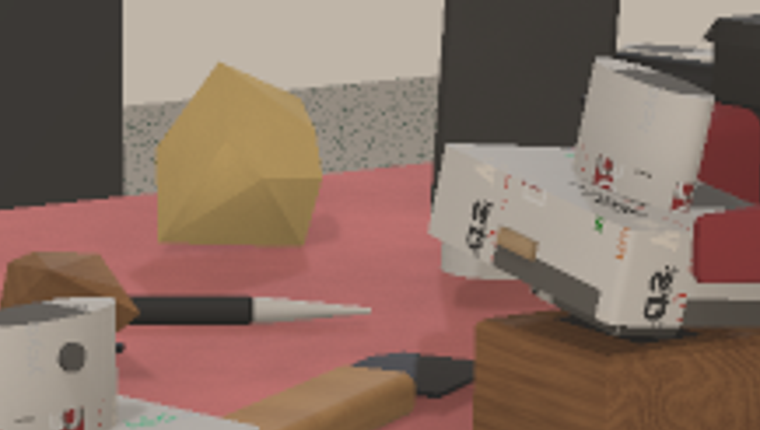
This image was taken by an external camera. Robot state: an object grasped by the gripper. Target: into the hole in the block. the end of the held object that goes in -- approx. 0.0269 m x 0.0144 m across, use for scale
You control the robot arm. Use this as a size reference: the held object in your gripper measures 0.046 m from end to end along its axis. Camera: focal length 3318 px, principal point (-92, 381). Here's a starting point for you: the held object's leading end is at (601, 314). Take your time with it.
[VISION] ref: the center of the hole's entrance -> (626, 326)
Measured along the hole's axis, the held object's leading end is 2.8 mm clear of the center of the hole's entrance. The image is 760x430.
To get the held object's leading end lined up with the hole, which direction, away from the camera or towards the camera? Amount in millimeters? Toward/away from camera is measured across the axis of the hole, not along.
Hard to tell from this view: probably between 6 mm towards and 8 mm away. I'd look again from closer, or from another side.
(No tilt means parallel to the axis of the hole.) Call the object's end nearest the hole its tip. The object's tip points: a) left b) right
a
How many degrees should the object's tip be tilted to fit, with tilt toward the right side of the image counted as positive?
11°
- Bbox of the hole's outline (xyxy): [550, 309, 704, 344]
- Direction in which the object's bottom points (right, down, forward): [-0.15, 0.95, 0.29]
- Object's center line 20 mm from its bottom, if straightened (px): (604, 209)
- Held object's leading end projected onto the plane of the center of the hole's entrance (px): (601, 329)
